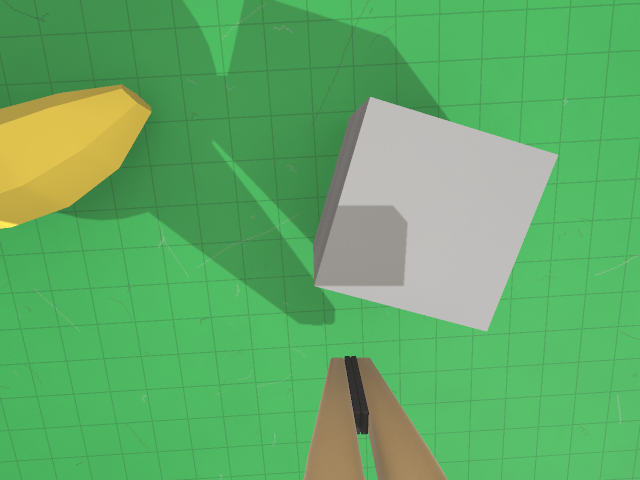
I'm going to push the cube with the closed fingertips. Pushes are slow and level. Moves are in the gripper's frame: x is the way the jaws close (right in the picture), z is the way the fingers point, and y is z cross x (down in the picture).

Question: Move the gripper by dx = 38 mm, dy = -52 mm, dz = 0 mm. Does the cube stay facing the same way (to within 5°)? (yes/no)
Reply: no

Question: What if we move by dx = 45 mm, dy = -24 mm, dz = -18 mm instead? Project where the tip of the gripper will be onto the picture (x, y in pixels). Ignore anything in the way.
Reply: (503, 324)
